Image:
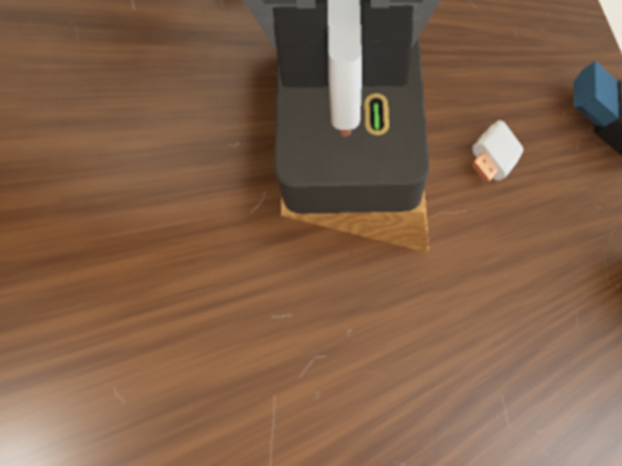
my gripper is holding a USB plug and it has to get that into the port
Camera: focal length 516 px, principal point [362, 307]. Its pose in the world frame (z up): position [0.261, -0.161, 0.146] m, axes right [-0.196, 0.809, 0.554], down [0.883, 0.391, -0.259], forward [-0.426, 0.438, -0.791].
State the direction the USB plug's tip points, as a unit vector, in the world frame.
[-0.17, 0.50, -0.85]
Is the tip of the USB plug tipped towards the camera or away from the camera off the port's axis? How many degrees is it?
away, 2°
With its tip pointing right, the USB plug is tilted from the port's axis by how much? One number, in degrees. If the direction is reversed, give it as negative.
-1
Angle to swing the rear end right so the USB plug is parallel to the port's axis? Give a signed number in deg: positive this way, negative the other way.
-1
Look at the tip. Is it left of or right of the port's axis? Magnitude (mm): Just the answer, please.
left, 7 mm
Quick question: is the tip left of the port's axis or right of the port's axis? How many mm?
left, 7 mm
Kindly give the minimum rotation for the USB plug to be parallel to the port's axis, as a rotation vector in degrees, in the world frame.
[1, -1, -1]
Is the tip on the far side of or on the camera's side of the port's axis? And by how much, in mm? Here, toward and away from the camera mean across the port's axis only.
camera's side, 8 mm
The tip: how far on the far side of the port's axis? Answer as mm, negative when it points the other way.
-8
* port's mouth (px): [376, 114]
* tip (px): [344, 119]
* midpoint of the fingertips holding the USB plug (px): [344, 75]
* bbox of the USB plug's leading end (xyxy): [338, 102, 351, 136]
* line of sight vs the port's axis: 38°
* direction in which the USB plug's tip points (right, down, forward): [-0.03, 0.26, 0.96]
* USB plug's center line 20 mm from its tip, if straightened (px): [342, 43]
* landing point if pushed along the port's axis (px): [345, 145]
